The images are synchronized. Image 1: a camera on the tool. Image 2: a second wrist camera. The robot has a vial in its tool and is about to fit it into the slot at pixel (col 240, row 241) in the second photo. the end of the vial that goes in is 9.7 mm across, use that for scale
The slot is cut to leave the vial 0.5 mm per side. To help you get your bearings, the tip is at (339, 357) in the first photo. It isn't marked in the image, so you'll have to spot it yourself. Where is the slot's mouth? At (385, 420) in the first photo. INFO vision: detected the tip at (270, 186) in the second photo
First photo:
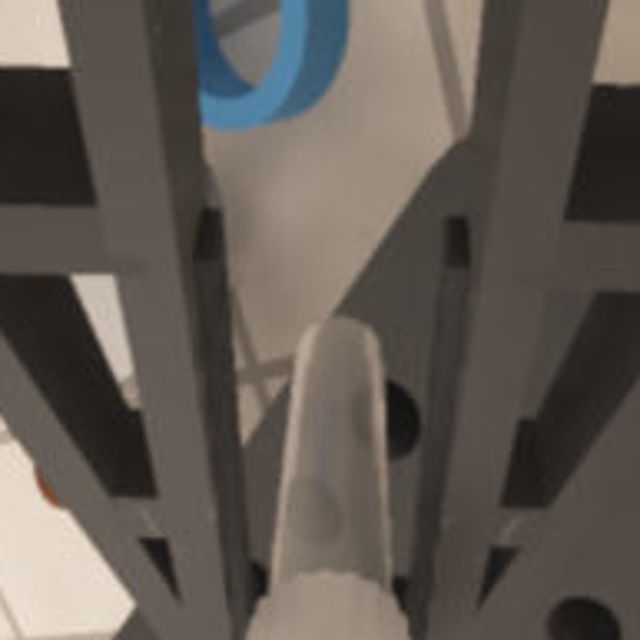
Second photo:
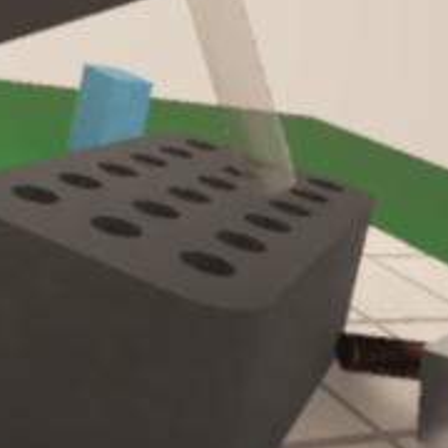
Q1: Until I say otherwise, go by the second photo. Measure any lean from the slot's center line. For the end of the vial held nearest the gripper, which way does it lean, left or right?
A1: left
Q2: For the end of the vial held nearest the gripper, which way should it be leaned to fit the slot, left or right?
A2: right
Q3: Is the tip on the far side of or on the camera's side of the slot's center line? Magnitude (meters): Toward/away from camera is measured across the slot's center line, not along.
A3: Camera's side, 0.012 m
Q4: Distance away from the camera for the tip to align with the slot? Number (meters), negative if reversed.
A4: 0.012
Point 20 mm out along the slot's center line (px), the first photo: (308, 473)
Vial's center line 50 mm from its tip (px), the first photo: (330, 593)
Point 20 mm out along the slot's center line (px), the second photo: (261, 146)
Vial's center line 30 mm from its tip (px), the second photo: (224, 34)
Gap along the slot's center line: 0.015 m
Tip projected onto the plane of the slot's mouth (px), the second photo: (253, 264)
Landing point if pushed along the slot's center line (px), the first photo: (400, 323)
